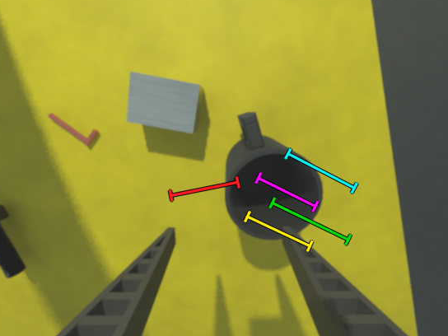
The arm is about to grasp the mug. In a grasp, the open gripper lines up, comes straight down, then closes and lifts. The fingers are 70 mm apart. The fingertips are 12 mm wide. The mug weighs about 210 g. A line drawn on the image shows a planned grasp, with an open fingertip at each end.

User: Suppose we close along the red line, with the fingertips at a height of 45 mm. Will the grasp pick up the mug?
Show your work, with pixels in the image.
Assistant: Open fingertips: (170, 195) and (237, 182)
Way in: clear.
The fingers overlap it by 47 mm from their tips.
Width at the pads: 4 mm
Once gripped, the pads press on it about 10° from head-on.
Weight: about 210 g
Center of mass: (260, 170), 36 mm horizontally from the middle of where it's gripped
The pads can hold that.
Answer: Yes.
